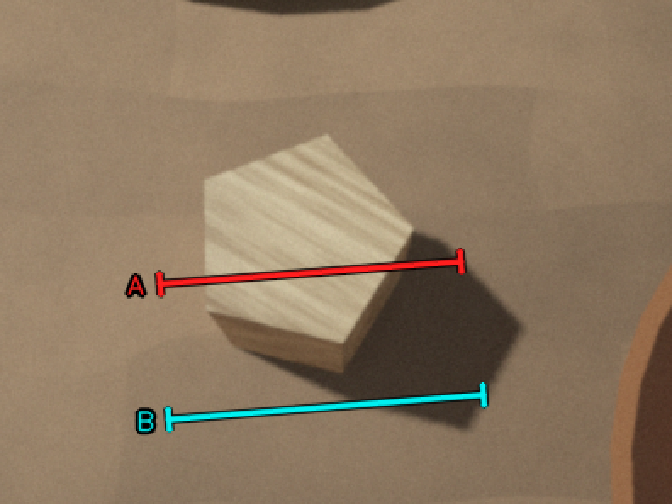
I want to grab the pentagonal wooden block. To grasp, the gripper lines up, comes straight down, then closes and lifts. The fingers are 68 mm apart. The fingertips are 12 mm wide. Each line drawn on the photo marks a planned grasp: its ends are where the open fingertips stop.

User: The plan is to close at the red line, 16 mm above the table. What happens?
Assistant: It's held firmly, and lifts cleanly.
